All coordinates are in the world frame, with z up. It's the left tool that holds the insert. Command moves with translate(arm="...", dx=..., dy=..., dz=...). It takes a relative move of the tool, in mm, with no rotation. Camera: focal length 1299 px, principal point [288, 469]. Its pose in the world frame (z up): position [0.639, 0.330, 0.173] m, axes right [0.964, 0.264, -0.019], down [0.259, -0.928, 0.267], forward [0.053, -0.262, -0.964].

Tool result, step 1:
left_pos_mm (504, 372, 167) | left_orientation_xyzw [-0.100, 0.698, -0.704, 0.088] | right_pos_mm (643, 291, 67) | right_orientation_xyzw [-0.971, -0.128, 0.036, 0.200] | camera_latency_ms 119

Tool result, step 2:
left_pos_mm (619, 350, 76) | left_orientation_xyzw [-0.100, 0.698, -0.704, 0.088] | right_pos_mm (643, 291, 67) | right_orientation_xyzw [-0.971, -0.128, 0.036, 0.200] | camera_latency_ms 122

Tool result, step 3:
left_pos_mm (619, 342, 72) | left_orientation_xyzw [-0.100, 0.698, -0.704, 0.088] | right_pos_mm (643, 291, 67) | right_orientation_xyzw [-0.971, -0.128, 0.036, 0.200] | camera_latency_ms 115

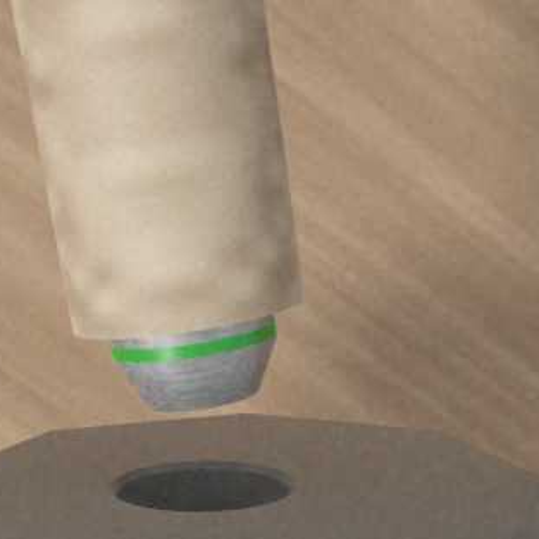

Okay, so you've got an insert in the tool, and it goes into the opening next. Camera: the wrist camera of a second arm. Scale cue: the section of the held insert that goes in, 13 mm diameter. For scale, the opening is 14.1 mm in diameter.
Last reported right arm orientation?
[-0.971, -0.128, 0.036, 0.200]
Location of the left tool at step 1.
(504, 372, 167)
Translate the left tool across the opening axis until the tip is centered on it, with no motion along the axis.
translate(arm="left", dx=0, dy=0, dz=0)
